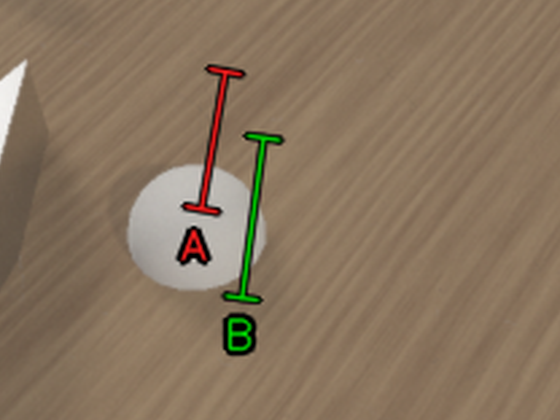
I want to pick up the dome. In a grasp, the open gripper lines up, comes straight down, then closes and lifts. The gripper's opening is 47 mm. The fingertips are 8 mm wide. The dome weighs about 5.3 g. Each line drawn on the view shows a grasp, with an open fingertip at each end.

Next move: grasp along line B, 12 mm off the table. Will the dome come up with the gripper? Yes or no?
No
